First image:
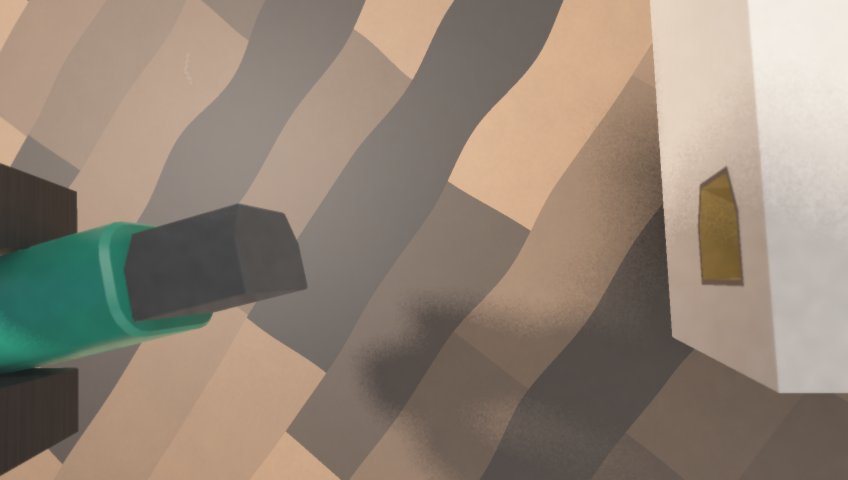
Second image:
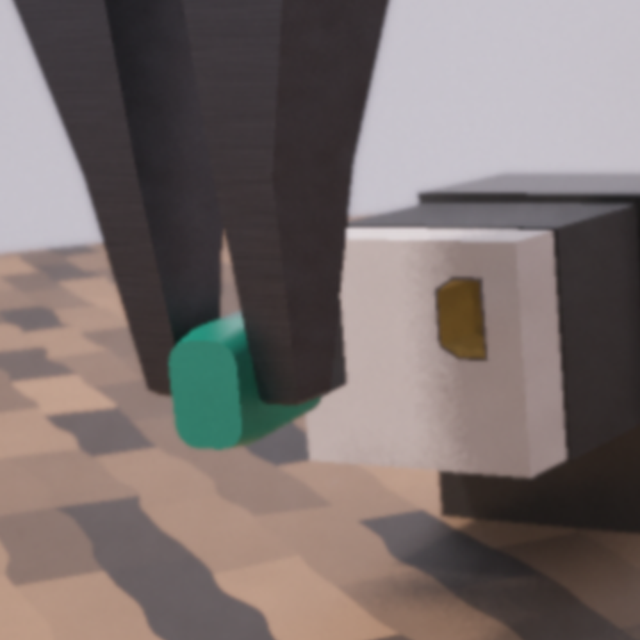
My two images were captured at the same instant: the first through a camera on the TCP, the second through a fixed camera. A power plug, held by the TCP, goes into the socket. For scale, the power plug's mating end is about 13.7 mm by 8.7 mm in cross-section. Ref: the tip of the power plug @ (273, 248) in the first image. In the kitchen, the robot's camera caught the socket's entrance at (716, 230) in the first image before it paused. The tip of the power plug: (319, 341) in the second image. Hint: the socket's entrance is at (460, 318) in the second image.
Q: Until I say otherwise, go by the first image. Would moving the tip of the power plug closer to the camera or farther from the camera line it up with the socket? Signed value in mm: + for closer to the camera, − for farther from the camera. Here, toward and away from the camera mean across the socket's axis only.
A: -4.0
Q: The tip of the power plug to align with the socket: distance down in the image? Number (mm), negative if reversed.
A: 0.5
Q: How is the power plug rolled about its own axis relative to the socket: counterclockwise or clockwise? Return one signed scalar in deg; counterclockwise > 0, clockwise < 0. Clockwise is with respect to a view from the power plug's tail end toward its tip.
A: -1
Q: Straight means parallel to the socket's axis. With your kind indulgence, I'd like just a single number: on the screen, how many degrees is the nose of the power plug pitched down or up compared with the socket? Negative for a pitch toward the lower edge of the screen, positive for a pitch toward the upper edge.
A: +11°
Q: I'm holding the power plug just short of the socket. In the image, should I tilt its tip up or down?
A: Down
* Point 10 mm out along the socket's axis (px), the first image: (604, 236)
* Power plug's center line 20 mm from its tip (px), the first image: (107, 293)
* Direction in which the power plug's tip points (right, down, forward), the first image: [0.95, -0.24, -0.20]
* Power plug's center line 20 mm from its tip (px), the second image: (265, 367)
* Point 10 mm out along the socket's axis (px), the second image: (431, 328)
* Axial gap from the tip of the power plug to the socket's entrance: 42.8 mm
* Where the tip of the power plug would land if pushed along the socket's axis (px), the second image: (457, 296)
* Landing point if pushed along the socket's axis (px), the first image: (727, 224)
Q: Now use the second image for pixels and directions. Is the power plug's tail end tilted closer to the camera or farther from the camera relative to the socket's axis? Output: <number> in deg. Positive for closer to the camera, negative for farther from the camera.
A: 11
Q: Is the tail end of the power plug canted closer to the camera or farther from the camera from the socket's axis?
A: Closer
